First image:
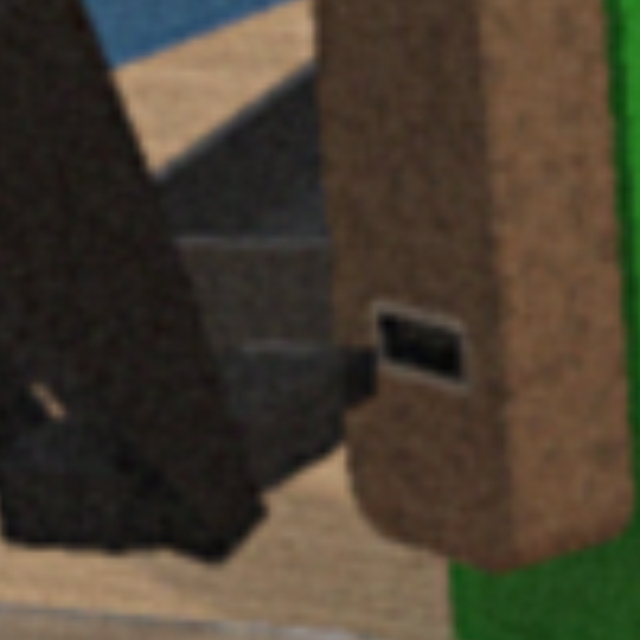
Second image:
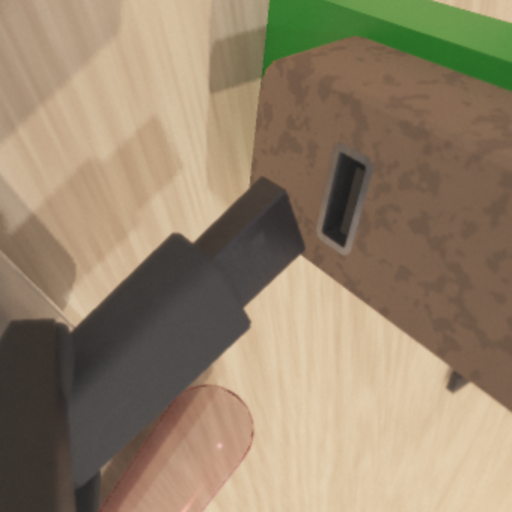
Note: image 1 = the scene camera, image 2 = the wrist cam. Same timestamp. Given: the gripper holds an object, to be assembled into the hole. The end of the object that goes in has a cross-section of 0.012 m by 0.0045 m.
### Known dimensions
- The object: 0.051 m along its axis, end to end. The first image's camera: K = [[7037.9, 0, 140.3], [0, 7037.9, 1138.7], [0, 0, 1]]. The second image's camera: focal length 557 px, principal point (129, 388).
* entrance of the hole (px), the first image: (421, 346)
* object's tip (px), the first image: (319, 366)
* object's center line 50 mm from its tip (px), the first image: (64, 511)
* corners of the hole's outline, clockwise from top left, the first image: (377, 309), (461, 332), (465, 384), (381, 360)
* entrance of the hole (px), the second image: (342, 201)
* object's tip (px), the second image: (285, 213)
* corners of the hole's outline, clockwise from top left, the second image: (339, 150), (367, 165), (344, 248), (321, 232)
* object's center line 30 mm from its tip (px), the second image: (116, 375)
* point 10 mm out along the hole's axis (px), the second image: (283, 226)
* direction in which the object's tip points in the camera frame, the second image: [0.72, -0.69, -0.08]
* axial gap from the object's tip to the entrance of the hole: 10.1 mm
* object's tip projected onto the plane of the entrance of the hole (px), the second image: (346, 188)
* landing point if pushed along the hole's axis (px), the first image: (407, 341)

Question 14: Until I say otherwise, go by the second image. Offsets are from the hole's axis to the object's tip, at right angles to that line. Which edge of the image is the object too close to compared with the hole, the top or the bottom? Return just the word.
top

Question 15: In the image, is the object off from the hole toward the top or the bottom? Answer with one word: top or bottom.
top

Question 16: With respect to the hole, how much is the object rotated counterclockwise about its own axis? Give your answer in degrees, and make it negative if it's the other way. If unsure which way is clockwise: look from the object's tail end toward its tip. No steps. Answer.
0

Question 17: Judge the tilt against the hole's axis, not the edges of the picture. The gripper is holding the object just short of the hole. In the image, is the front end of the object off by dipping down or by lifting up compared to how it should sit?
up

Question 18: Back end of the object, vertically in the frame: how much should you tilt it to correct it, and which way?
22°, up

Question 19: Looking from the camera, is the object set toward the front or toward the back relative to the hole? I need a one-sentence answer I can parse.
It is set toward the front.

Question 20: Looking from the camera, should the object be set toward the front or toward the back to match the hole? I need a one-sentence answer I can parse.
It should be set toward the back.

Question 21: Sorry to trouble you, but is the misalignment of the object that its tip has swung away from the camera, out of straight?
No

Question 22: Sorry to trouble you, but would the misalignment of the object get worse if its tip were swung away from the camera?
No

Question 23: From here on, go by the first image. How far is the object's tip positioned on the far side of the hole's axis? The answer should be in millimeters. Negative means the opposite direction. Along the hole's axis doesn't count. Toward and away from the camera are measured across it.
1.8
